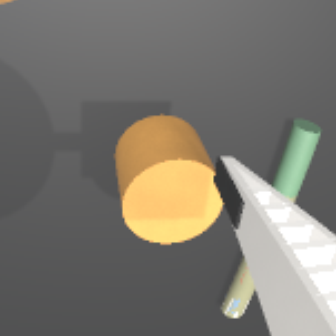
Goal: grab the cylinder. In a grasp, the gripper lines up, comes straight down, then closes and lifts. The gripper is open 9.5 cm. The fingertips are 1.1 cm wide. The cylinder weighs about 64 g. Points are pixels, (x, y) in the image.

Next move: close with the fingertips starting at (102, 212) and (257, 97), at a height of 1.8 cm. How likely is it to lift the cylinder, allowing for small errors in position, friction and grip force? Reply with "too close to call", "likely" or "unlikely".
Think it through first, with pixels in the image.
Way in: clear.
The fingers overlap it by 2.5 cm from their tips.
Width at the pads: 4.5 cm
Once gripped, the pads press on it head-on.
Weight: about 64 g
Center of mass: (165, 177), 0.3 cm horizontally from the middle of where it's gripped
The pads can hold that.
Answer: likely
